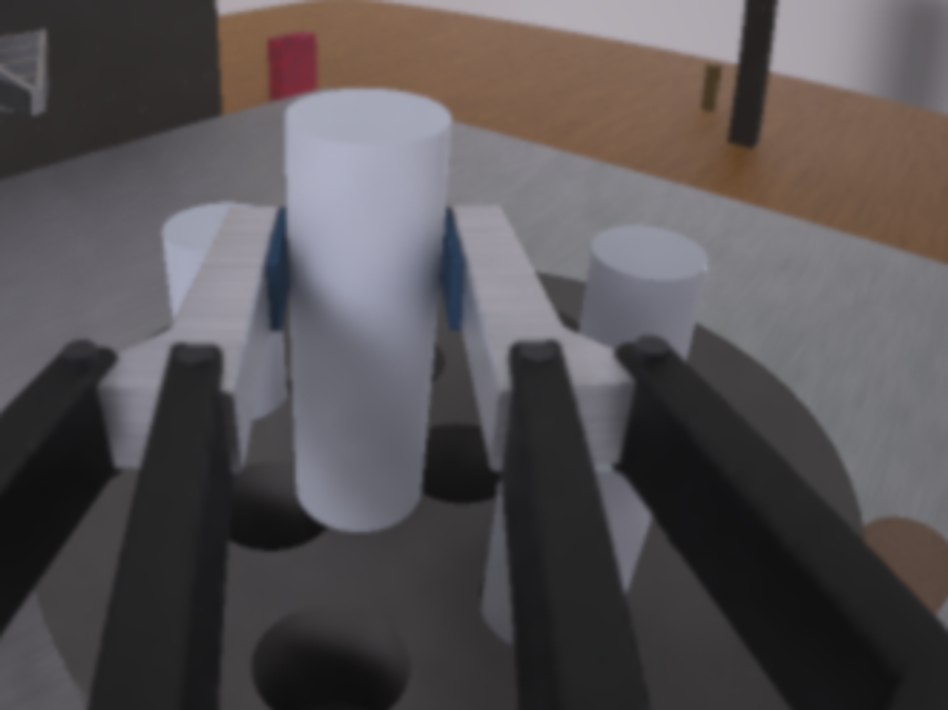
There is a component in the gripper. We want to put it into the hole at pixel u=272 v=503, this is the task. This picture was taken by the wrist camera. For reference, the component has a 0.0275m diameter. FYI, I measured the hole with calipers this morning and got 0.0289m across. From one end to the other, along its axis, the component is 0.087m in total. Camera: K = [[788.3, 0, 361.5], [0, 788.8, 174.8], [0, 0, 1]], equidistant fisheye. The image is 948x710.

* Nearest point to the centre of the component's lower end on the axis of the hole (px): (272, 498)
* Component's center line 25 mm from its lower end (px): (361, 405)
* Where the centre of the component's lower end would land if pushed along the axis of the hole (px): (358, 493)
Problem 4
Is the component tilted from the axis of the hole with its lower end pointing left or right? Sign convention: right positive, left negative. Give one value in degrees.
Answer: -1
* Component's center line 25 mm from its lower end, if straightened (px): (358, 401)
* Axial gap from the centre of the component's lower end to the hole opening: 2 mm
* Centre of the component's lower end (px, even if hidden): (358, 488)
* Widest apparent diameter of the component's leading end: 111 px
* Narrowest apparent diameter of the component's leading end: 78 px
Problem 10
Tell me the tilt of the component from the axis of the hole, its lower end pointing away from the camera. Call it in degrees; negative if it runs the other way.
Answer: 3
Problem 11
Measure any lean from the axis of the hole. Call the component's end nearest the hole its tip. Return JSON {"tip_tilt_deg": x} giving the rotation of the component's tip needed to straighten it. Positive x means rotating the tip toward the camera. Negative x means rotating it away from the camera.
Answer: {"tip_tilt_deg": 3}
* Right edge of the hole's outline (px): (337, 501)
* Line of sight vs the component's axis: 43 deg
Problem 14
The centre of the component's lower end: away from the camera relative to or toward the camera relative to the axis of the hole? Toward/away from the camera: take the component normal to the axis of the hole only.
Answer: Away
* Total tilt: 3 deg
